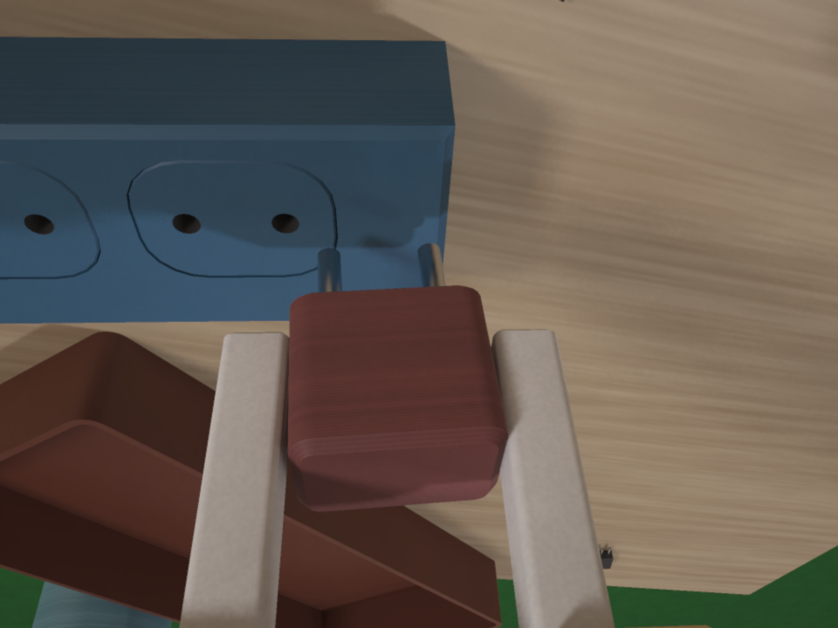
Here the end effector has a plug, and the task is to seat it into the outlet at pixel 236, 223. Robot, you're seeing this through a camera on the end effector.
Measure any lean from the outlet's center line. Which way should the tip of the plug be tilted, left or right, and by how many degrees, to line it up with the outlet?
Right, 3 degrees
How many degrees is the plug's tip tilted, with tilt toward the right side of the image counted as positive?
-3°
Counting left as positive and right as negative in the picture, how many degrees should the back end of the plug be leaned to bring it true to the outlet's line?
3°
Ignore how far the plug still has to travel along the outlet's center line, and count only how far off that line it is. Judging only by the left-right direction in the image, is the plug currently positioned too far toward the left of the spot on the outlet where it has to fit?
No
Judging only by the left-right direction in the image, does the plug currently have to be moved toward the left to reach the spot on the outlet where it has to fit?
Yes
